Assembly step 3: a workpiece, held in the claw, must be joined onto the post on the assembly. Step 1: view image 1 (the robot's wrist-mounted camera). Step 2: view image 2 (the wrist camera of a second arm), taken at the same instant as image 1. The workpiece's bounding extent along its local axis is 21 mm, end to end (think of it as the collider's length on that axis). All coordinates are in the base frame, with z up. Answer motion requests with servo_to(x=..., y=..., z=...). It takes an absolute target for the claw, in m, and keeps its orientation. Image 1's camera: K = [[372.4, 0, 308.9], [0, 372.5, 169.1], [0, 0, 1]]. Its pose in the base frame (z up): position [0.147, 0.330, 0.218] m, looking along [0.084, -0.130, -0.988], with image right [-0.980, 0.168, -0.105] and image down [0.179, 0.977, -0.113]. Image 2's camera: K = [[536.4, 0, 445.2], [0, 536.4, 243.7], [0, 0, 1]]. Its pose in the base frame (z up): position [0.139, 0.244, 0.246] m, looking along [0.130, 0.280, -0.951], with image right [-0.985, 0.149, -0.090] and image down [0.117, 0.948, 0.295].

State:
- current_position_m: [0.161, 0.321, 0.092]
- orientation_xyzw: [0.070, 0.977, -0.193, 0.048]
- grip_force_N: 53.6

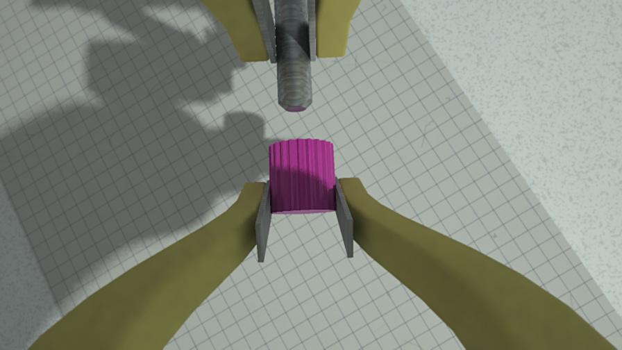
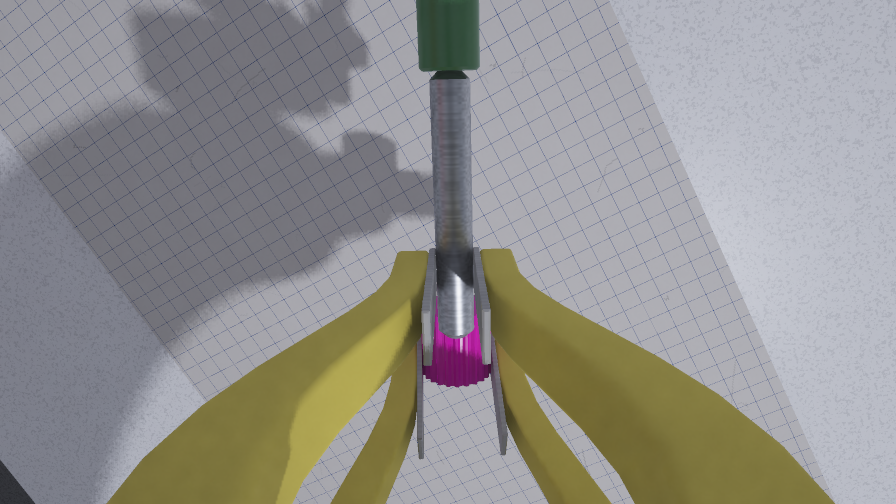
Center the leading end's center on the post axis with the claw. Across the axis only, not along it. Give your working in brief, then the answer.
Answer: Now at [0.161, 0.321, 0.092]
Move by [-0.002, 0.000, 0.028]
x: 0.161 - 0.002 = 0.159
y: 0.321 + 0.000 = 0.321
z: 0.092 + 0.028 = 0.120
Answer: servo_to(x=0.159, y=0.321, z=0.120)

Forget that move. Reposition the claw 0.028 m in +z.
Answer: servo_to(x=0.161, y=0.321, z=0.120)
